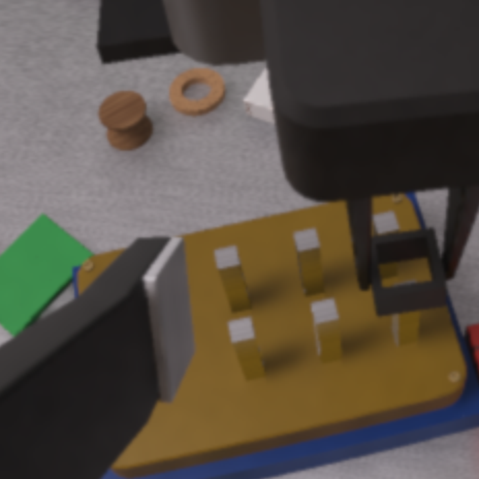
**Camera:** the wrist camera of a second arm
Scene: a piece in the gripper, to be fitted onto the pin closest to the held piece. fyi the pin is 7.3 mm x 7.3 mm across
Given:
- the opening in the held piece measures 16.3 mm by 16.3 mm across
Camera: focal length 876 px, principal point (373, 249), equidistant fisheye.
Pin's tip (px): (407, 291)
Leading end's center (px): (406, 282)
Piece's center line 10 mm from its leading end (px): (405, 265)
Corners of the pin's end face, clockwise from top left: (393, 284), (415, 279), (421, 299), (399, 304)
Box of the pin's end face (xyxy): [393, 279, 421, 304]
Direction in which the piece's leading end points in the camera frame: [0.06, 0.56, 0.83]
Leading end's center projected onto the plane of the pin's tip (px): (405, 285)

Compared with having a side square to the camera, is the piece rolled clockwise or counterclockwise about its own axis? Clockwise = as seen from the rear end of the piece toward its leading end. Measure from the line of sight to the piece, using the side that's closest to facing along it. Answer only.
Counterclockwise

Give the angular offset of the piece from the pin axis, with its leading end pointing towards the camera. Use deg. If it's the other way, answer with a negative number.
3

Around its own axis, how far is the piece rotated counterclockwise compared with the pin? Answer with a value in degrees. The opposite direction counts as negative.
-6

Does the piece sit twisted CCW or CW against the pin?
It sits twisted 6° CW.

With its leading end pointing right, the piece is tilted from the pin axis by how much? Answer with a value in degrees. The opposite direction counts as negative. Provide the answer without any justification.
4

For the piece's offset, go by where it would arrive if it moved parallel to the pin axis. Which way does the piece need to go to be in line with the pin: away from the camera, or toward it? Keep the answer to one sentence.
It needs to go toward the camera.
